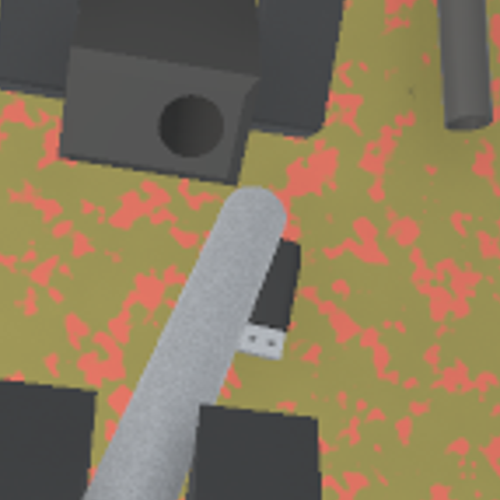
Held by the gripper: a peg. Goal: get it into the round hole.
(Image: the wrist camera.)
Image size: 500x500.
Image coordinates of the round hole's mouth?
(191,126)

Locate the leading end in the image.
(255,213)

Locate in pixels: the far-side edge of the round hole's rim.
(191,157)

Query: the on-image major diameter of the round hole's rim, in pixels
66 px

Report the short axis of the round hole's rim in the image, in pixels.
62 px

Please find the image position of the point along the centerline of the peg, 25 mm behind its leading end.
(218,297)

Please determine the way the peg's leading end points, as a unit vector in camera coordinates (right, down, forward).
[0.27, -0.62, 0.74]

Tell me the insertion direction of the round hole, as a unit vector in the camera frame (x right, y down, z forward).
[0.05, -0.65, 0.76]

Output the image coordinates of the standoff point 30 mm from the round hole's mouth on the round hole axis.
(188,213)

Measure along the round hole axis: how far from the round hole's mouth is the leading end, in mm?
32.5 mm

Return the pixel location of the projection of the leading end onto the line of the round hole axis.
(188,221)

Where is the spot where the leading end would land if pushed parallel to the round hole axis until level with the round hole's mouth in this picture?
(251,119)

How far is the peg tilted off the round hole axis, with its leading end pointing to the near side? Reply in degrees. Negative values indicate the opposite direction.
-1

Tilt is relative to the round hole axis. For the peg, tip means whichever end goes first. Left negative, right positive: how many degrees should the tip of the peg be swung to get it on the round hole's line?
-13°

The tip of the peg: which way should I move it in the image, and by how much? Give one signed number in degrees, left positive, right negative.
13°
